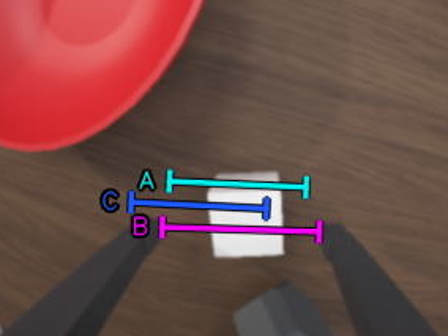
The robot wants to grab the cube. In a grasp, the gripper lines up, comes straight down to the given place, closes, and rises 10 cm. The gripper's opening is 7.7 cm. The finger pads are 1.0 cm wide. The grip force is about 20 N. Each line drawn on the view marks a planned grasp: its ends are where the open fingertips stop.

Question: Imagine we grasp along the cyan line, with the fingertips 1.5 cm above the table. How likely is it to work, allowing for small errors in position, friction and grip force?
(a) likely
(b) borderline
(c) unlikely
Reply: a
